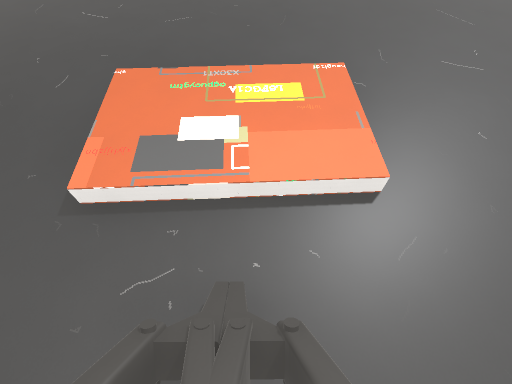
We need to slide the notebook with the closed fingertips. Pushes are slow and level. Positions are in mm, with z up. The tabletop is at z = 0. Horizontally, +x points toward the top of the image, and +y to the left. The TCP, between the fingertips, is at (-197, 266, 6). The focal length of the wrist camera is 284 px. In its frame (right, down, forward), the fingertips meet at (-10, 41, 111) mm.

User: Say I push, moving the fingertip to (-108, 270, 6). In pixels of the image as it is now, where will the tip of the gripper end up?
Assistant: (231, 135)

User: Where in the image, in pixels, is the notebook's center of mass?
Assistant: (231, 122)

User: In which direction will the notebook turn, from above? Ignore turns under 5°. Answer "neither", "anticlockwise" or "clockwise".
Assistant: neither

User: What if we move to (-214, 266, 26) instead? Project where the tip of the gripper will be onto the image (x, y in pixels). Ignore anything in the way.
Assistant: (221, 335)

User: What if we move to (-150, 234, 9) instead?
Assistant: (302, 193)
